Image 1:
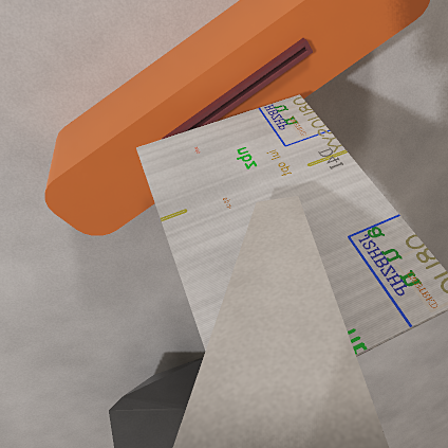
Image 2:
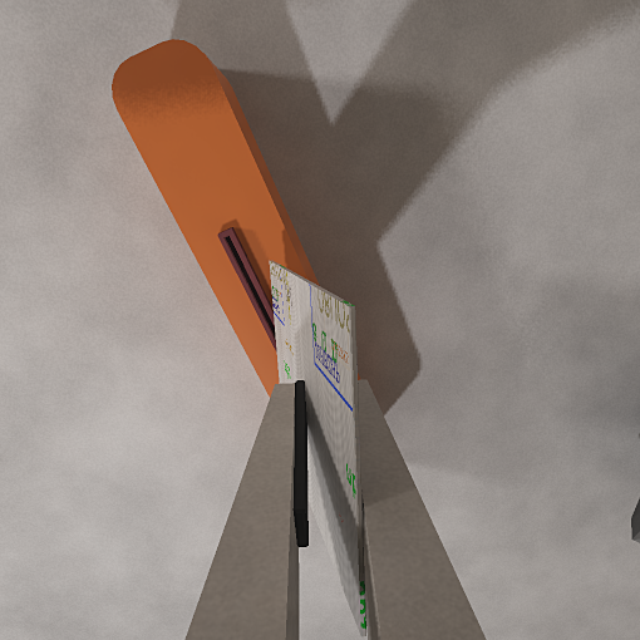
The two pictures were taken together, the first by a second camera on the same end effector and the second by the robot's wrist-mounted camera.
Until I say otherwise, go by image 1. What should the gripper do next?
Tilt the held card's rear end 2.5 deg left and 11.5 deg closer to the camera, pivoting on its tip. Roll it 21.2 deg counterclockwise, as seen from its rear end. Move the held card 8 mm right and 1 mm closer to the camera. Then guide it straight in.
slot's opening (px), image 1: [237, 97]
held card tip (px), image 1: [222, 120]
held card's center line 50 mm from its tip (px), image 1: [285, 230]
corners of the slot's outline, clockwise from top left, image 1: [171, 141], [302, 49], [304, 52], [174, 144]
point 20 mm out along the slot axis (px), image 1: [252, 122]
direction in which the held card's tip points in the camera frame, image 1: [-0.44, -0.67, 0.60]
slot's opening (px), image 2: [269, 321]
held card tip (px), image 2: [278, 353]
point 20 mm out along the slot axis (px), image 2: [264, 341]
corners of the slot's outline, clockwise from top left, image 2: [226, 241], [230, 239], [306, 392], [302, 394]
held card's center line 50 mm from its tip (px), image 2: [311, 409]
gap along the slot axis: 8 mm
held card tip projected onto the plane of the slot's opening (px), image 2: [279, 344]
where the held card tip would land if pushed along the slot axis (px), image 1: [217, 110]
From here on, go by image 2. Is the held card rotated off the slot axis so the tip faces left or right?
left
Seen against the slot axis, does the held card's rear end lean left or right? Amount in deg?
right, 9.2 deg
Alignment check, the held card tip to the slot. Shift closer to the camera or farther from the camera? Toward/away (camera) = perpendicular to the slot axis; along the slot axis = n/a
closer
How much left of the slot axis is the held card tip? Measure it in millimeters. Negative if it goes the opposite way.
-4
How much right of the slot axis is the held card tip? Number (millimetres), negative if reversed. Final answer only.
4
